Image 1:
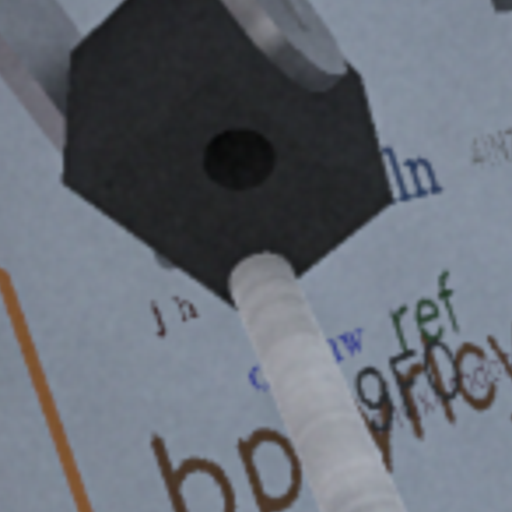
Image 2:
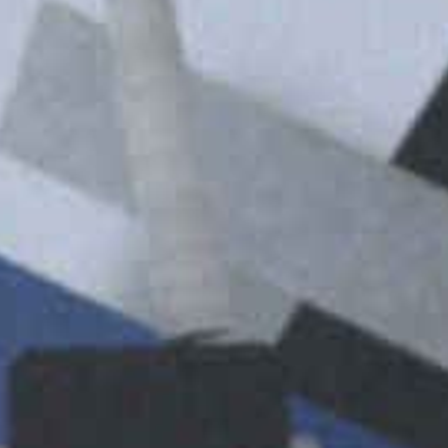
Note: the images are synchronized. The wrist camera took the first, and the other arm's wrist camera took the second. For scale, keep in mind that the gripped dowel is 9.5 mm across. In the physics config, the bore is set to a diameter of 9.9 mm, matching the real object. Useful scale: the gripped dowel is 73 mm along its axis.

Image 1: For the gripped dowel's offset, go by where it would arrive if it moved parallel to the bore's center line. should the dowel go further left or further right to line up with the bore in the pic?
further left
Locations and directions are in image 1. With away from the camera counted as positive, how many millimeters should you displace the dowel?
-20 mm
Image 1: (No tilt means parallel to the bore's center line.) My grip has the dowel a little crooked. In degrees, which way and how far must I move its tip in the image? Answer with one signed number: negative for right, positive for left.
-11°
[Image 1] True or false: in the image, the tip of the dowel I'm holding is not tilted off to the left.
False
